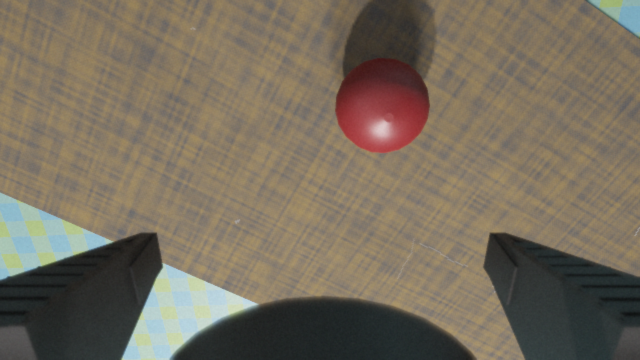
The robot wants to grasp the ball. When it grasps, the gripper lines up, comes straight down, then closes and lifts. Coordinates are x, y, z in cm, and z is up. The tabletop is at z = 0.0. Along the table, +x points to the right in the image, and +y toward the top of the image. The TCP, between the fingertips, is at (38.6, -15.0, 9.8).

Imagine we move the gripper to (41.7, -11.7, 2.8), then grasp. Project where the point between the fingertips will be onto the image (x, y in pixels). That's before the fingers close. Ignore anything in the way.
(394, 94)

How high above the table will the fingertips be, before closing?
2.8 cm

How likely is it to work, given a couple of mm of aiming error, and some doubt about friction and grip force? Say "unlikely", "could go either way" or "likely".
could go either way

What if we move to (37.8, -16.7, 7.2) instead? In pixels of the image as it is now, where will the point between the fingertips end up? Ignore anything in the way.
(303, 249)

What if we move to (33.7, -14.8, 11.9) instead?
(129, 290)

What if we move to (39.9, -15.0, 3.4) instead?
(351, 172)

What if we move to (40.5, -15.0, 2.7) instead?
(364, 166)
